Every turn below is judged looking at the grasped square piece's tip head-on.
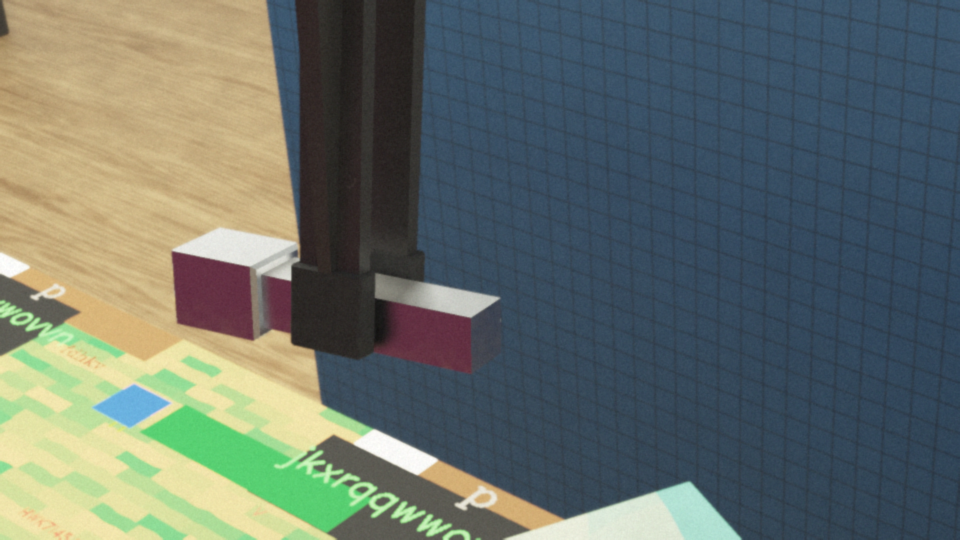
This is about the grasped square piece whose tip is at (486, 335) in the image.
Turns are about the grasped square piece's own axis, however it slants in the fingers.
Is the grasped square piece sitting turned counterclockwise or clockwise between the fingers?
counterclockwise
